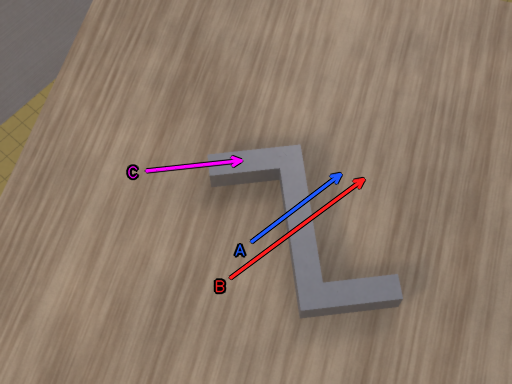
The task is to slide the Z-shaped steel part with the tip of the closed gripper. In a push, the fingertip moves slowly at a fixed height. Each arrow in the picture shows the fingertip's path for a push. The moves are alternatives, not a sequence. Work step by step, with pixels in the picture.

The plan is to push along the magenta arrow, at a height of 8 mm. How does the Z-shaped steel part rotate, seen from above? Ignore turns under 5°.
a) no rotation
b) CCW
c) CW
Center of mass: [300, 228]
Path: [146, 170] to [240, 160]
Looking along the push, its line passes 49 mm left of the center of mass.
Pushing on the left turns it clockwise.
Answer: c

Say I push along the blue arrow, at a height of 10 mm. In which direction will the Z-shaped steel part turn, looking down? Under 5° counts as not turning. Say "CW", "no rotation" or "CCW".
Center of mass: [300, 228]
Path: [252, 241] to [340, 174]
Looking along the push, its line passes 11 mm left of the center of mass.
Pushing on the left turns it clockwise.
Answer: CW
